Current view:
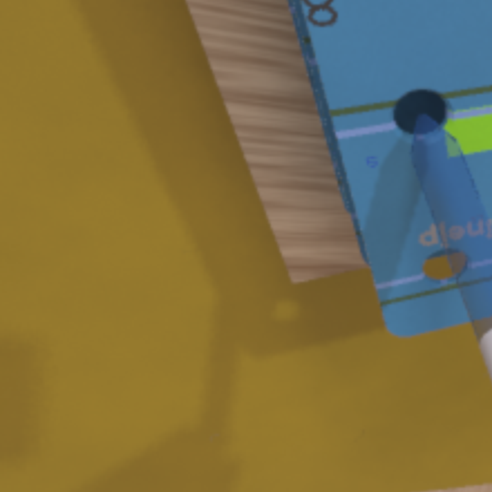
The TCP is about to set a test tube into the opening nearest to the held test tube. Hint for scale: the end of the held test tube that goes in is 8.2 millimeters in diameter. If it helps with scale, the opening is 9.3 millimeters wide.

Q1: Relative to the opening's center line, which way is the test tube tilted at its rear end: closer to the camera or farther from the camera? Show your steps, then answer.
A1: Tip at (422, 119)
30 mm back along its center line: (476, 260)
If it were straight, that would be at (476, 235)
The difference has a component of 26.3 px farther from the camera
At about 4.98 px/mm, that's 26.3 / 4.98 = 5.3 mm
Its rear end leans asin(5.3 / 30) = 10° that way, so its tip points closer to the camera
Answer: Farther
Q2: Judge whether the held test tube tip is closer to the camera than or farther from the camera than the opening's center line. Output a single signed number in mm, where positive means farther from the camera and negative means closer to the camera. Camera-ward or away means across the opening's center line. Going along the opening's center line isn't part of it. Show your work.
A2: Tip at (422, 119), opening at (422, 117)
Gap along the axis ≈ 1.4 mm
Pushed straight in, it lands at (420, 114)
Its miss has a component of 3.7 px closer to the camera
Scale that way ≈ 5.41 px/mm
Offset = 3.7 / 5.41 = 0.7 mm
Answer: -0.7
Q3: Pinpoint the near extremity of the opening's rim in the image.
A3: (411, 94)
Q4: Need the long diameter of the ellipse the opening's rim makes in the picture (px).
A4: 55
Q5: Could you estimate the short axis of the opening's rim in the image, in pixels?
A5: 49
